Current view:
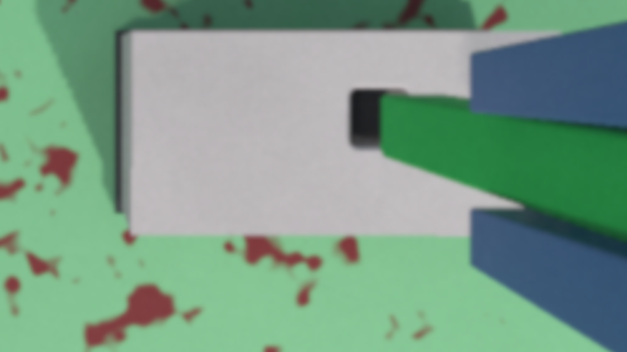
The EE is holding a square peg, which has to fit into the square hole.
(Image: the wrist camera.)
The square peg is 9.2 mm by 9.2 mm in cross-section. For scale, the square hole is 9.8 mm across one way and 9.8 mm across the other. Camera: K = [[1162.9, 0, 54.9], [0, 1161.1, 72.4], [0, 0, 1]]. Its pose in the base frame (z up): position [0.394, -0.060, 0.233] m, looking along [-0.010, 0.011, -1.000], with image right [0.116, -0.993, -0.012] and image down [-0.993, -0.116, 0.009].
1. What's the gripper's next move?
Move the square peg 2 mm right. Then slide it straight in.
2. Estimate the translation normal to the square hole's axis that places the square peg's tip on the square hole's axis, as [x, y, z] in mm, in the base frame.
[0.2, -1.8, 0.0]
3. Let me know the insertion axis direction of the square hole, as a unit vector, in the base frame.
[0.00, 0.00, -1.00]
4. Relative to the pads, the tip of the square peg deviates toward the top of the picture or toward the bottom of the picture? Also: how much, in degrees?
1.3° up
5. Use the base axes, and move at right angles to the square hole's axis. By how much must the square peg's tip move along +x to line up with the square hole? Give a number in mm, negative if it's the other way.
0
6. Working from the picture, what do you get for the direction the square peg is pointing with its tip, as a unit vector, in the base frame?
[0.01, 0.00, -1.00]
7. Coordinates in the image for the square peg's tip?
[413, 126]
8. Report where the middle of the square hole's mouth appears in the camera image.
[379, 117]
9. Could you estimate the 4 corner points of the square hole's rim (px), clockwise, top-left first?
[349, 87], [410, 87], [409, 147], [349, 147]
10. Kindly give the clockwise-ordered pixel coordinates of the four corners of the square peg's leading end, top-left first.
[381, 93], [445, 93], [445, 158], [380, 158]
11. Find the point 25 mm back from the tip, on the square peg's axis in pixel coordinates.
[474, 140]
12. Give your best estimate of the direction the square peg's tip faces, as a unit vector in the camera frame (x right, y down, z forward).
[0.01, -0.02, 1.00]
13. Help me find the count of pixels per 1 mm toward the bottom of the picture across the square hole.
6.1
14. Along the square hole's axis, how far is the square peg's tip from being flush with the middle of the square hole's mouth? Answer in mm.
25 mm
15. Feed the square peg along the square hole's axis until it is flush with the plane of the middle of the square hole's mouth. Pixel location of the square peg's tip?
[368, 117]
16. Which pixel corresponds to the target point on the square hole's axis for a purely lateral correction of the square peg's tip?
[426, 125]
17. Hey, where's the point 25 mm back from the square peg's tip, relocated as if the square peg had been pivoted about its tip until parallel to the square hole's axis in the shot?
[474, 137]
